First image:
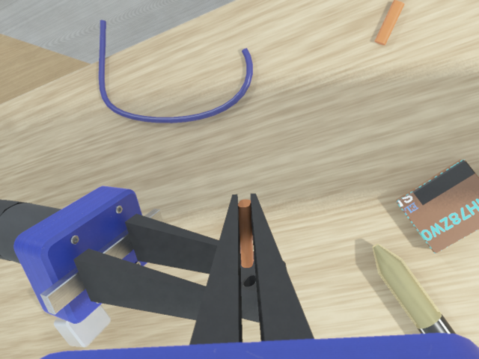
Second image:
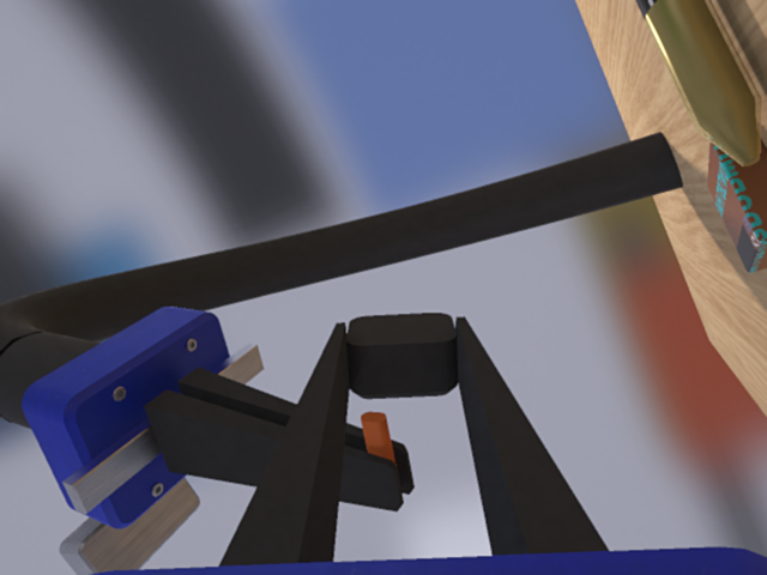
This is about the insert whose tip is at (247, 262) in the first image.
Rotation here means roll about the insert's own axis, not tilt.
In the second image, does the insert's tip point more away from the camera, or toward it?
toward

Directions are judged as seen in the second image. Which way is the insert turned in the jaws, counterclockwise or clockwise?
counterclockwise

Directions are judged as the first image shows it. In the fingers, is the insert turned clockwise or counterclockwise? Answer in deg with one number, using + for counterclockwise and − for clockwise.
-11
